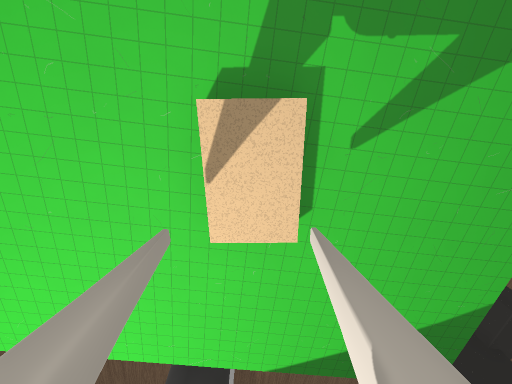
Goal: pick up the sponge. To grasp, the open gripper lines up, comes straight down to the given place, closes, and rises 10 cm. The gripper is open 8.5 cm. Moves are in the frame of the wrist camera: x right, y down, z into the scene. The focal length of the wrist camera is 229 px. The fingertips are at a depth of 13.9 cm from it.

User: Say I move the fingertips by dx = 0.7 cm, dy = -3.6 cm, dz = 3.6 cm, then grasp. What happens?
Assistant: It's held firmly, and lifts cleanly.

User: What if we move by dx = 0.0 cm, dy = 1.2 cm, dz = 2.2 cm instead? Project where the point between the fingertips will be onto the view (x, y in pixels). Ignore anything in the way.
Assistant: [242, 245]

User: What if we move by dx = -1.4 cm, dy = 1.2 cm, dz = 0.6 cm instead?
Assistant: [217, 251]

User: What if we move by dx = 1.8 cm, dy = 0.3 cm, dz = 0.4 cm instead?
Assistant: [268, 237]

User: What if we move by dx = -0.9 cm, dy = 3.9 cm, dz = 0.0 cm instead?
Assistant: [224, 298]

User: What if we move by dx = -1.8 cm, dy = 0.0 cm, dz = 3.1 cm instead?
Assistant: [218, 226]

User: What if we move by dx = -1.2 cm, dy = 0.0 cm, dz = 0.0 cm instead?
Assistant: [219, 234]

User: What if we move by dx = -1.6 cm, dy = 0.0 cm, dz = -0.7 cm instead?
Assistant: [211, 236]

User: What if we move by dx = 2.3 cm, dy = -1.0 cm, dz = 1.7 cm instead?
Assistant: [275, 215]
